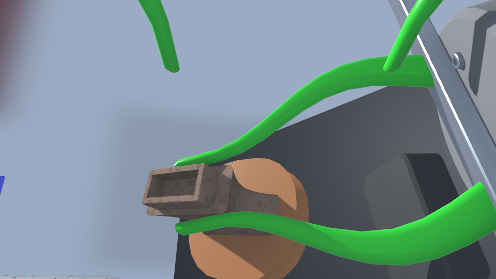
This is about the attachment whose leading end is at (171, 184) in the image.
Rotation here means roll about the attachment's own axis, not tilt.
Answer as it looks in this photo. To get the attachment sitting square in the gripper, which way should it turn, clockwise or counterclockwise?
counterclockwise
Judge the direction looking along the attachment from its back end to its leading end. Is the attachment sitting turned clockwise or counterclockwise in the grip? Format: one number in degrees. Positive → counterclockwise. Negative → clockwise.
+13.0
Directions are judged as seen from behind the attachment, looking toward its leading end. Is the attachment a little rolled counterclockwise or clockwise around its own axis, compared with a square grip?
counterclockwise
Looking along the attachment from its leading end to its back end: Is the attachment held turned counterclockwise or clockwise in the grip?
clockwise
